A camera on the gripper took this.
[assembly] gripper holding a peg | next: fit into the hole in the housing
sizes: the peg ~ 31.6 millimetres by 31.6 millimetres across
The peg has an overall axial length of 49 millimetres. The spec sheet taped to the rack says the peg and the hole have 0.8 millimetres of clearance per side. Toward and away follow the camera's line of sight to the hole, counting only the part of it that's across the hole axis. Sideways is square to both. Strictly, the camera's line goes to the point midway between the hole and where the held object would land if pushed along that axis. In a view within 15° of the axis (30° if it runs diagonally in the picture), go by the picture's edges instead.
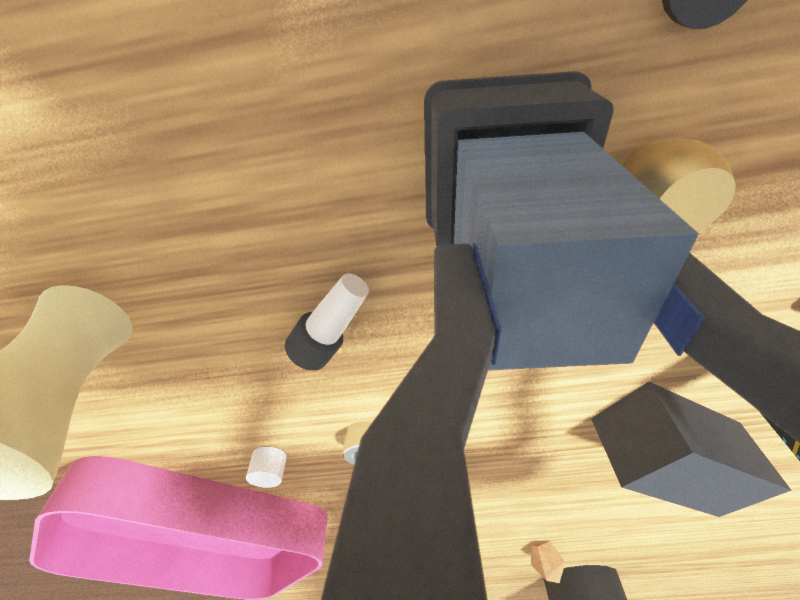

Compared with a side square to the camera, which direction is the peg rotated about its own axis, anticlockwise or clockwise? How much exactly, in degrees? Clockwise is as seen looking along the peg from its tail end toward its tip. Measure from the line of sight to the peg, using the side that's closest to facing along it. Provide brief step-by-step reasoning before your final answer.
Across its tip, its midline runs from (455, 197) to (569, 190)
Square to the camera, that would run from (462, 222) to (567, 162)
So it's rolled about 31° clockwise
Answer: 31° clockwise

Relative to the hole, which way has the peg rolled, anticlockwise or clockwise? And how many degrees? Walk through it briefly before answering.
Across its tip, its midline runs from (455, 197) to (569, 190)
Matched to the hole, that would run from (455, 197) to (569, 190)
So it's rolled about 0°
Answer: 0°

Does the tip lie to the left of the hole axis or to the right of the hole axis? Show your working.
Tip at (512, 194), hole at (514, 188)
Gap along the axis ≈ 1.7 mm
Pushed straight in, it lands at (511, 191)
Its miss has a component of 4.6 px to the left
Scale that way ≈ 3.8 px/mm
Offset = 4.6 / 3.8 = 1.2 mm
Answer: Left

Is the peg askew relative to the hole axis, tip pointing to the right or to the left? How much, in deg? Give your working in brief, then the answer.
Tip at (512, 194)
30 mm back along its center line: (544, 254)
If it were straight, that would be at (544, 254)
The difference has a component of 0.0 px to the left
At about 4.83 px/mm, that's 0.0 / 4.83 = 0.0 mm
Its tail end leans asin(0.0 / 30) = 0° that way
Answer: 0°
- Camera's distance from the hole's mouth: 12.0 cm
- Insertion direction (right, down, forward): [-0.01, -0.65, 0.76]
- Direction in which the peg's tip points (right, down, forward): [-0.01, -0.65, 0.76]
